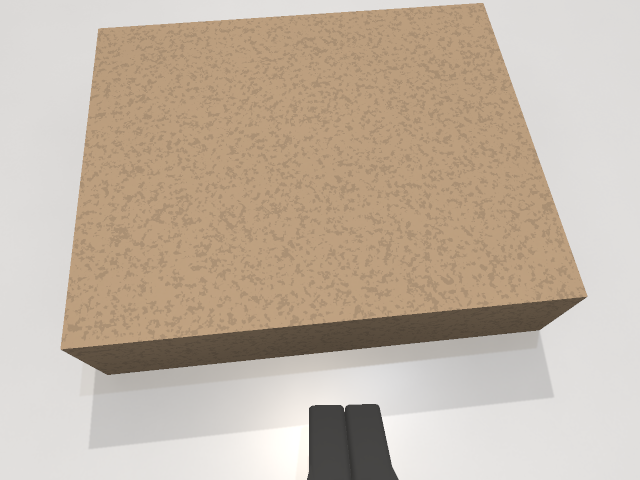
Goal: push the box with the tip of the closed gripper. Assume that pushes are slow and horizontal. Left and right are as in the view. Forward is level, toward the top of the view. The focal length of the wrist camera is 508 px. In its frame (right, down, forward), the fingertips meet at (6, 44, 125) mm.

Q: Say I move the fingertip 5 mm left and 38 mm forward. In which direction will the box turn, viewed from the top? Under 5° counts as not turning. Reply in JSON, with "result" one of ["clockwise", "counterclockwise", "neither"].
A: {"result": "neither"}

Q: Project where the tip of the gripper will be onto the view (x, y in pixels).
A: (324, 276)

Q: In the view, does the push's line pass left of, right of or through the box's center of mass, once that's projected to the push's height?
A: Through it

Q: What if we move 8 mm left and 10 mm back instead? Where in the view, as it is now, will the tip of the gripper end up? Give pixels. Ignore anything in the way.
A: (310, 464)

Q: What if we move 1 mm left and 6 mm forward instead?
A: (339, 396)

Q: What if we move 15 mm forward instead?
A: (342, 357)
